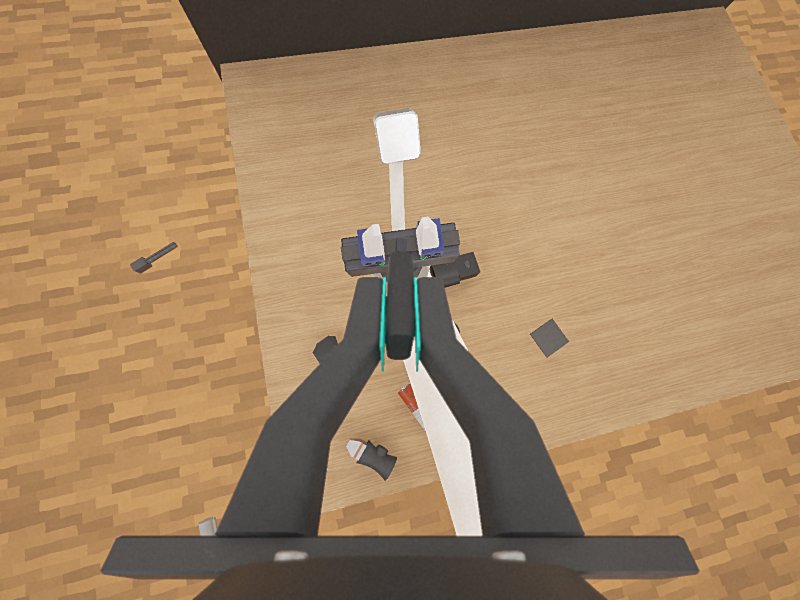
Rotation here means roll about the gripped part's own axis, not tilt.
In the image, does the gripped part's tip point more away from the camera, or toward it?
away
